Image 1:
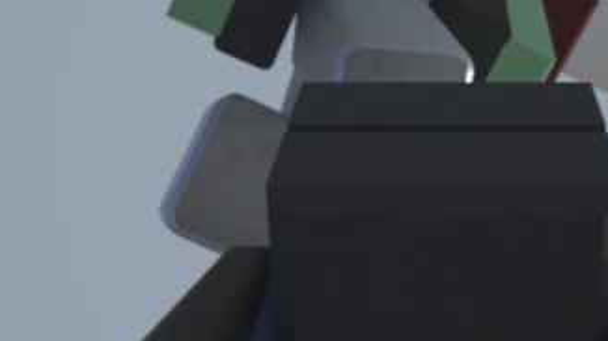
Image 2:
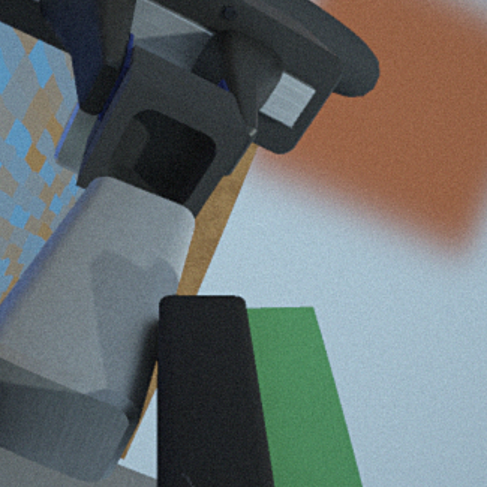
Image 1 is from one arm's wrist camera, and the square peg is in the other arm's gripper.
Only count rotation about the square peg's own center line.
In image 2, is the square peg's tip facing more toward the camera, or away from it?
away

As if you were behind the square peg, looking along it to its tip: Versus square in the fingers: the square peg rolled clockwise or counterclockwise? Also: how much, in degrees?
16.8° clockwise

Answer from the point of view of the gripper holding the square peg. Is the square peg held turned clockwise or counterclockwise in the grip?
clockwise
